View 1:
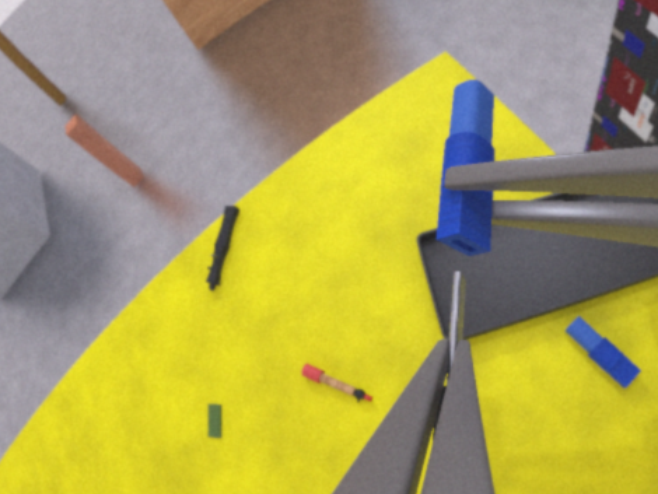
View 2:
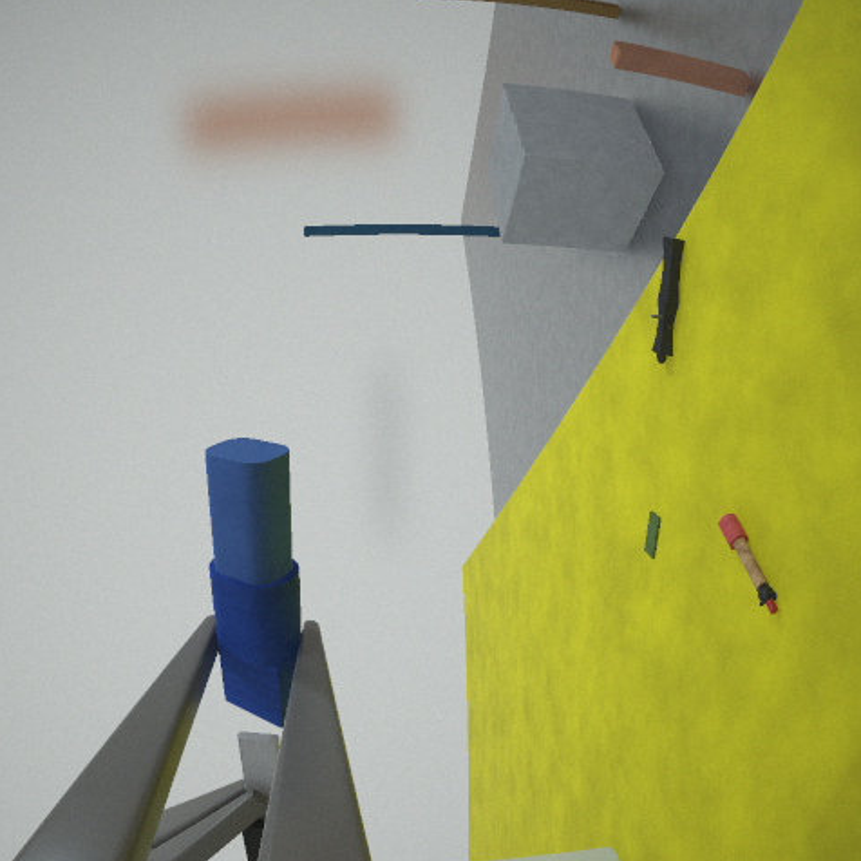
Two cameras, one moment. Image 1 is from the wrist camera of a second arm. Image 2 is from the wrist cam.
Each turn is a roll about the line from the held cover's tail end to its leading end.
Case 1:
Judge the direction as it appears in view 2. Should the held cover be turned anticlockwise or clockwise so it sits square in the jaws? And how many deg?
Anticlockwise, 29 degrees
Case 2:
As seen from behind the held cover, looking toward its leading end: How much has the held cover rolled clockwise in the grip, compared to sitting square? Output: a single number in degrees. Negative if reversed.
29
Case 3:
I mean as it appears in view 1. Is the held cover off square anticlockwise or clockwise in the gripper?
Anticlockwise
